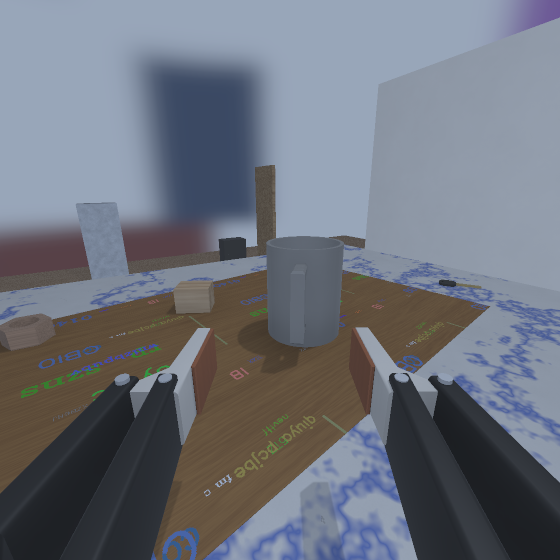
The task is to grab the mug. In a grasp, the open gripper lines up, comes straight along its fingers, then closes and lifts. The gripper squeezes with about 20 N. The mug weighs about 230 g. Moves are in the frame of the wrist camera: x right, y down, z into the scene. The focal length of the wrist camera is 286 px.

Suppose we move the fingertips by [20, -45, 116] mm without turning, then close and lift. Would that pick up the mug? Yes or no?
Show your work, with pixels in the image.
Open fingertips: [265, 268] and [340, 268]
Their height above the table: 80 mm
Way in: clear.
The fingers overlap it by 30 mm from their tips.
Width at the pads: 12 mm
Once gripped, the pads press on it head-on.
Weight: about 230 g
Center of mass: [303, 295]
The pads can hold that.
Answer: Yes

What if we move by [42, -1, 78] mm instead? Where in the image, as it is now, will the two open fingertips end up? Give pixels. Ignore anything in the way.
[292, 323] and [379, 323]

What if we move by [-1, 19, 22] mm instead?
[222, 372] and [339, 372]

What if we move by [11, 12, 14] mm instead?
[241, 364] and [363, 364]

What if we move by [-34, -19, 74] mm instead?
[193, 300] and [282, 300]
